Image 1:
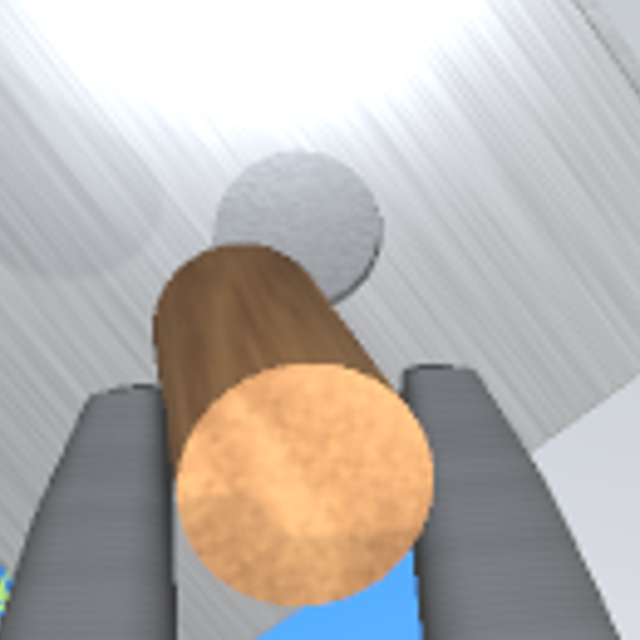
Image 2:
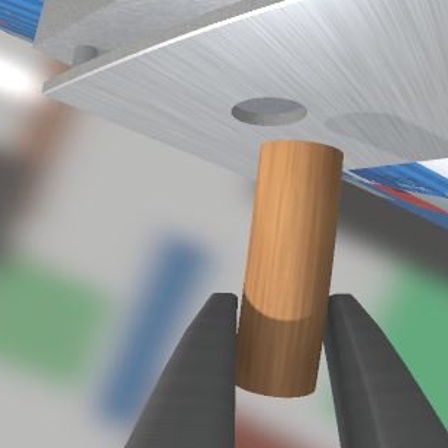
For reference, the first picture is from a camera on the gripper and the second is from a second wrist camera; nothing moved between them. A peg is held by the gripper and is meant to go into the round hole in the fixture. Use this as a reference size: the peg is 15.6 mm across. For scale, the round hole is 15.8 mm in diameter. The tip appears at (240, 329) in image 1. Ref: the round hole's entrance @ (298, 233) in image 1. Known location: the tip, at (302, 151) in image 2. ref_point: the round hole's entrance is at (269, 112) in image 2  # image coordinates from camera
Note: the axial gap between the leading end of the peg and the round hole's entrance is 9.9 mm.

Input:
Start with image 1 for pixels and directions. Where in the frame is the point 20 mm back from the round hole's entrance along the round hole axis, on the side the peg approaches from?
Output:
(306, 292)
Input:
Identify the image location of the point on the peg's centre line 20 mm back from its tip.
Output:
(264, 387)
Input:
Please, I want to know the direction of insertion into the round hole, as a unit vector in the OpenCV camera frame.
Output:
[0.00, -0.18, 0.98]
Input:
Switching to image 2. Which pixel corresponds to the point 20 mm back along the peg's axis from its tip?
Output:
(290, 258)
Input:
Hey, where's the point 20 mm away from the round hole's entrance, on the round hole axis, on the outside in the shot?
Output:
(268, 209)
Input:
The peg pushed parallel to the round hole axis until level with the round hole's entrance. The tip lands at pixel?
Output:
(301, 102)
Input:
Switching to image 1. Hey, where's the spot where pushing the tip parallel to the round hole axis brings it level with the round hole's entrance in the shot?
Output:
(240, 298)
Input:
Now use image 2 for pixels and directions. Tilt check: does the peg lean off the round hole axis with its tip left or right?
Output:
right
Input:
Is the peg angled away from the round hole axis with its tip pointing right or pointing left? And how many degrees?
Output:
right, 6°
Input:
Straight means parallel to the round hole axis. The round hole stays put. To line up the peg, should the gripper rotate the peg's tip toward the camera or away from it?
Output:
Rotate the tip 4° away from the camera.
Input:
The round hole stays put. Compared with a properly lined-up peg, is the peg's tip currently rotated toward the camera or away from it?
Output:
The tip is rotated 4° toward the camera.
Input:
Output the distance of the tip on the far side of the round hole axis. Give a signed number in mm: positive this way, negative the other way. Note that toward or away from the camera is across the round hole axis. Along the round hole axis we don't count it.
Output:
-5.3
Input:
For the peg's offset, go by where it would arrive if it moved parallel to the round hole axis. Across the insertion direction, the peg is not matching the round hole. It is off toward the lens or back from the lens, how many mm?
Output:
Toward the lens, 5.3 mm.
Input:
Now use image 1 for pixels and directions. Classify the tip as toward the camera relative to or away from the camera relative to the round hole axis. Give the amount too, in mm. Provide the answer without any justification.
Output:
away, 6.0 mm
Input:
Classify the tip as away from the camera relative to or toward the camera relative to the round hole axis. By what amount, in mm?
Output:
away, 6.0 mm
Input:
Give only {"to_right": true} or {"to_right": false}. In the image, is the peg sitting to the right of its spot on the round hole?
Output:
{"to_right": false}
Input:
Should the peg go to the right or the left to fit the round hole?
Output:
It should go to the right.
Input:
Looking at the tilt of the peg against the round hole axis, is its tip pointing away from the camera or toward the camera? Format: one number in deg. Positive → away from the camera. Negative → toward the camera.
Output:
4
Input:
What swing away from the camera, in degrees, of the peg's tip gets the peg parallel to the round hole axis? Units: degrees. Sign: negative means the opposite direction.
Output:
-4
